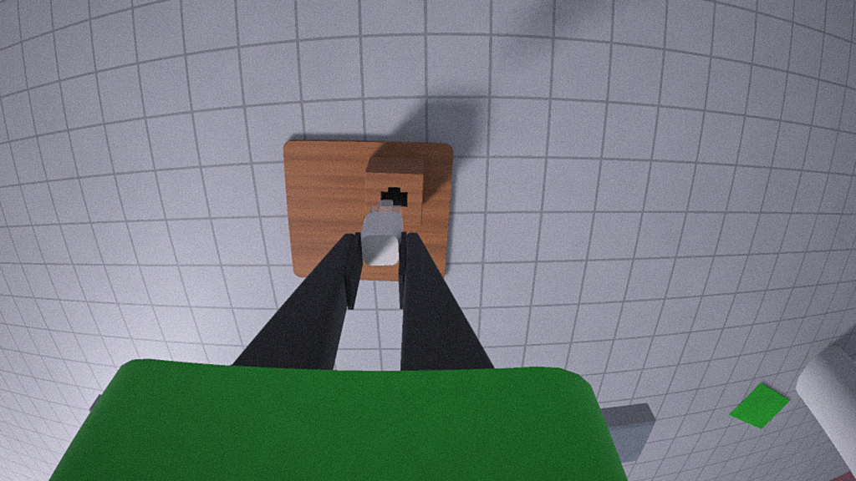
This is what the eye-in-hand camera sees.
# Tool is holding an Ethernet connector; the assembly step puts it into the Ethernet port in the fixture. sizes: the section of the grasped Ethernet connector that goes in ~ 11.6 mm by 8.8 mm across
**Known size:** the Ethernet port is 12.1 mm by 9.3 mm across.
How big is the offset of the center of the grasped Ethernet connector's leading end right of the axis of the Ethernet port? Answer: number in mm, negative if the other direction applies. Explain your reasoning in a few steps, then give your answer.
Tip at (386, 213), Ethernet port at (394, 199)
Gap along the axis ≈ 25.9 mm
Pushed straight in, it lands at (390, 190)
Its miss has a component of 4.8 px left
Scale that way ≈ 2.25 px/mm
Offset = 4.8 / 2.25 = 2.1 mm
Final answer: -2.1
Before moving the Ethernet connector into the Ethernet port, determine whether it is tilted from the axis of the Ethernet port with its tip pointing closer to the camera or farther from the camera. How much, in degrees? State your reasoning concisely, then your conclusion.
Tip at (386, 213)
30 mm back along its center line: (381, 245)
If it were straight, that would be at (381, 248)
The difference has a component of 3.6 px closer to the camera
At about 2.65 px/mm, that's 3.6 / 2.65 = 1.4 mm
Its back end leans asin(1.4 / 30) = 3° that way, so its tip points farther from the camera
Final answer: farther, 3°
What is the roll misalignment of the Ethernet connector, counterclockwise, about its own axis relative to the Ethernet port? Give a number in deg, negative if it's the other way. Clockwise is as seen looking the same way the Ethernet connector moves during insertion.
3
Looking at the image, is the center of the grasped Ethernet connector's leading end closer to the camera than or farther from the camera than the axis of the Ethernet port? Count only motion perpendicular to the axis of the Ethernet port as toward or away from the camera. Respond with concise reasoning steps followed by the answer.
Tip at (386, 213), Ethernet port at (394, 199)
Gap along the axis ≈ 25.9 mm
Pushed straight in, it lands at (390, 190)
Its miss has a component of 8.6 px closer to the camera
Scale that way ≈ 2.09 px/mm
Offset = 8.6 / 2.09 = 4.1 mm
Final answer: closer
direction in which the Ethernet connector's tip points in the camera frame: [-0.02, -0.40, 0.91]
